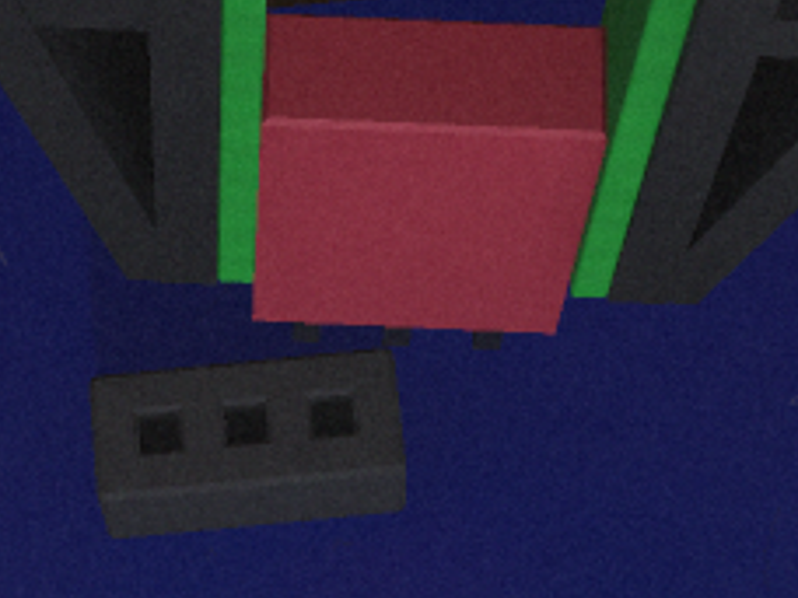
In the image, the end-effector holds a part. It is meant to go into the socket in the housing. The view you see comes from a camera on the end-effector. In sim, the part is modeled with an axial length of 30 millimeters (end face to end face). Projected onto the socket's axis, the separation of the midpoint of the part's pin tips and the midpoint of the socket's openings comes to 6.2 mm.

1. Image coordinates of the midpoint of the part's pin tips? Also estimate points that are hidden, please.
(396, 333)
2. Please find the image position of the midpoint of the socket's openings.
(245, 421)
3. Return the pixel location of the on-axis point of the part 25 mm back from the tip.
(428, 121)
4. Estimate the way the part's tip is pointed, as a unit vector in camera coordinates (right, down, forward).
[0.01, 0.37, 0.93]
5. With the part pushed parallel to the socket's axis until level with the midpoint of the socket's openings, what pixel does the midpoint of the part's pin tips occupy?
(395, 372)
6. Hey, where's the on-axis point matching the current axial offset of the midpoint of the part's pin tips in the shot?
(240, 384)
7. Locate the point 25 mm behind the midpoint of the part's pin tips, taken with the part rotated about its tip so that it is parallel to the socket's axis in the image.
(397, 142)
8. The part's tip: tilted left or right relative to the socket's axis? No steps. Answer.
Left
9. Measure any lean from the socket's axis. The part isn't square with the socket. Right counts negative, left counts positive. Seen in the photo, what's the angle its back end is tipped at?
-3.6°
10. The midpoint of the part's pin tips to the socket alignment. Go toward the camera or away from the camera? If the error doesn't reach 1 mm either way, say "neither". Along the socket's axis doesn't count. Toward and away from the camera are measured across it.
Toward
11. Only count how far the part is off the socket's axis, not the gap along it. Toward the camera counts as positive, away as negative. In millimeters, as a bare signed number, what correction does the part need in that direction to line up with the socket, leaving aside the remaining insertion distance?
2.5
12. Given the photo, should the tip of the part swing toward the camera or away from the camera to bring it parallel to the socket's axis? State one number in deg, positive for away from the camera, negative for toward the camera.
2.4
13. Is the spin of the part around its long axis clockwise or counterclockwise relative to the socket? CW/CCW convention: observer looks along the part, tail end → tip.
Clockwise
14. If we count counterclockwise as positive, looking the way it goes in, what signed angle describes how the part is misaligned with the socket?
-7.4°
